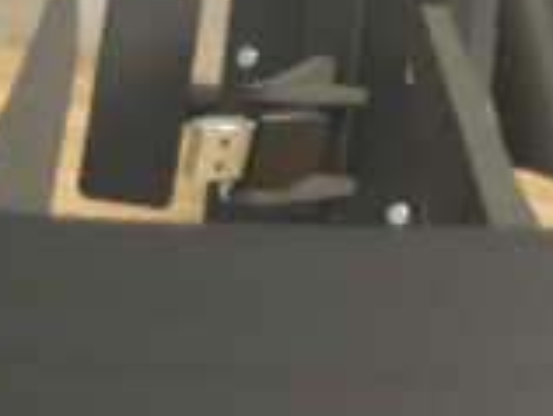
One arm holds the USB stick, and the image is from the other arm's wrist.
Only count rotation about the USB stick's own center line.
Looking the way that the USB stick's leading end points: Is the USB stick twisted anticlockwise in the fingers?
Yes
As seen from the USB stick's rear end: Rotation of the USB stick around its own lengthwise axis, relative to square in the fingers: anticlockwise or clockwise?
Anticlockwise
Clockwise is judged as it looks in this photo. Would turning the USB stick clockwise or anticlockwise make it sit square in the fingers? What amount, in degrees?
Anticlockwise, 18°
